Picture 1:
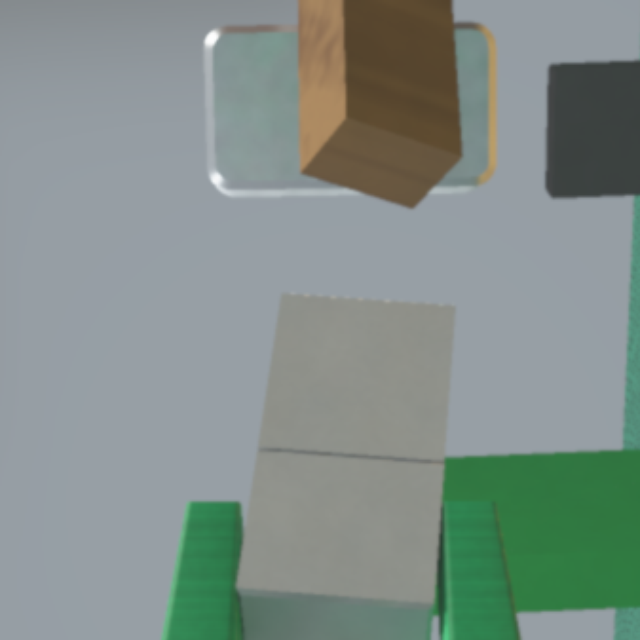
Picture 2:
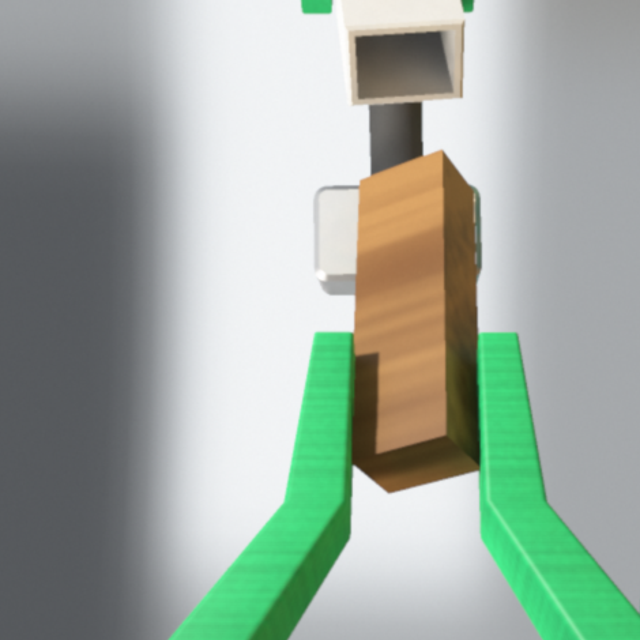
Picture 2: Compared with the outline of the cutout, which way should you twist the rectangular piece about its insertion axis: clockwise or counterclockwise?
Twist it clockwise.
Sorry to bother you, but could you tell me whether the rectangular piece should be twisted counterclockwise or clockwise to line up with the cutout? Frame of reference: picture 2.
Clockwise
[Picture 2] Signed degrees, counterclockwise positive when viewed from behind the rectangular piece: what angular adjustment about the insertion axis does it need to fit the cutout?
-28.8
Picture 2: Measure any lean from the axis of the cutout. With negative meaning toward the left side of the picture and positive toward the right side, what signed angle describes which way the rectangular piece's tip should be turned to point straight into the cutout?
-7.6°
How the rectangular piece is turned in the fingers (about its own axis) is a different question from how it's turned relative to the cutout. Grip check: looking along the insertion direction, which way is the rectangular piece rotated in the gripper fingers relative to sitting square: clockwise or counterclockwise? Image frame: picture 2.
Counterclockwise
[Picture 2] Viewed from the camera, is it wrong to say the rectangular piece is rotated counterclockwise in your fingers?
No
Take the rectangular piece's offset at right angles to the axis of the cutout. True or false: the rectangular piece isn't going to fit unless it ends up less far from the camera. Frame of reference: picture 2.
True
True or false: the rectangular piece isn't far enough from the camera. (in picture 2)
False
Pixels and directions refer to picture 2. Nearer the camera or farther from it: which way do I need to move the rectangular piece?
Nearer the camera.
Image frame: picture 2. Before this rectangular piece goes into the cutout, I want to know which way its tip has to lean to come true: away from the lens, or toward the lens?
Away from the lens
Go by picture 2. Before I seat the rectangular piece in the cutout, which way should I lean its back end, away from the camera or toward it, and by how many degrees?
Toward the camera, by 7.5 degrees.
